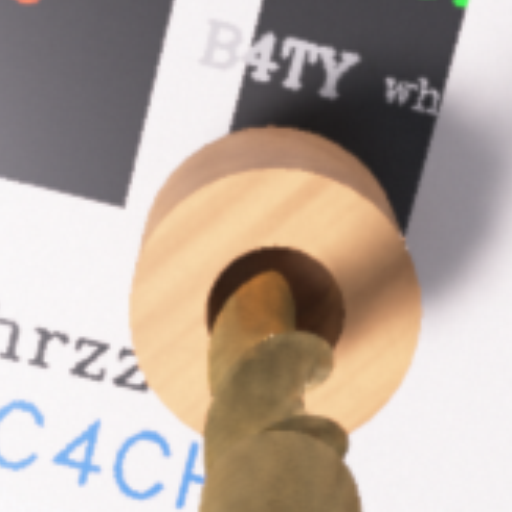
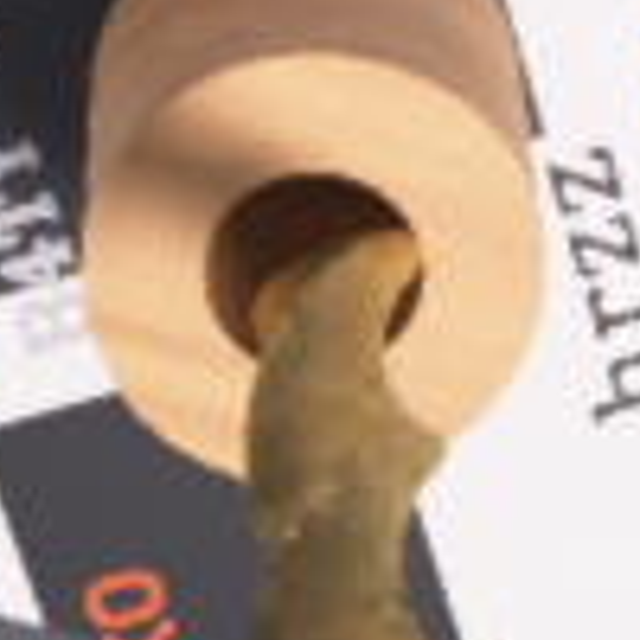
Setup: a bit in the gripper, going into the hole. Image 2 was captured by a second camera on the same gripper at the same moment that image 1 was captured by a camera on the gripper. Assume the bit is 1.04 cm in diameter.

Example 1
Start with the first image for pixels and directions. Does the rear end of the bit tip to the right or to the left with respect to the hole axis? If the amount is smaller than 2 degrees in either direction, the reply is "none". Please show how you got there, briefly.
Leading end at (268, 329)
50 mm back along its center line: (278, 488)
If it were straight, that would be at (279, 490)
The difference has a component of 0.8 px to the left
At about 15.25 px/mm, that's 0.8 / 15.25 = 0.1 mm
Its rear end leans asin(0.1 / 50) = 0° that way
=> none
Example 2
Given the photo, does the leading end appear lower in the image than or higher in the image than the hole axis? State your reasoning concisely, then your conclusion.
Leading end at (268, 329), hole at (275, 314)
Gap along the axis ≈ 1.5 mm
Pushed straight in, it lands at (268, 325)
Its miss has a component of 11.3 px toward the bottom of the picture
Scale that way ≈ 11.21 px/mm
Offset = 11.3 / 11.21 = 1.0 mm
=> Lower
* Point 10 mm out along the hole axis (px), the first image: (277, 339)
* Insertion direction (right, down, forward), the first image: [-0.02, -0.27, 0.96]
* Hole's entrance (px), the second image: (313, 274)
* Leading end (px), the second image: (335, 285)
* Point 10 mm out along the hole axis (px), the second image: (317, 348)
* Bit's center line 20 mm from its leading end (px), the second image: (344, 438)
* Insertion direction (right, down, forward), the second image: [0.04, -0.45, 0.89]
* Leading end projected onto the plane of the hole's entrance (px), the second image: (335, 274)
